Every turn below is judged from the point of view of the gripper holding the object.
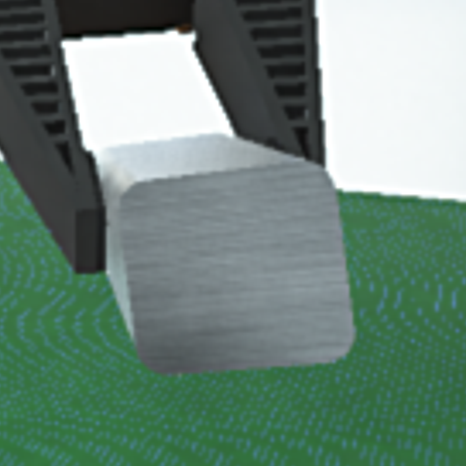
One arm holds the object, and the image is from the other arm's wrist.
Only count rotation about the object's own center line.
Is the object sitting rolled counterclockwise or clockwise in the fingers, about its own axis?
clockwise

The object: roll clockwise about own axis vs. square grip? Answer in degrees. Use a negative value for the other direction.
4

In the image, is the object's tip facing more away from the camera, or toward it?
toward
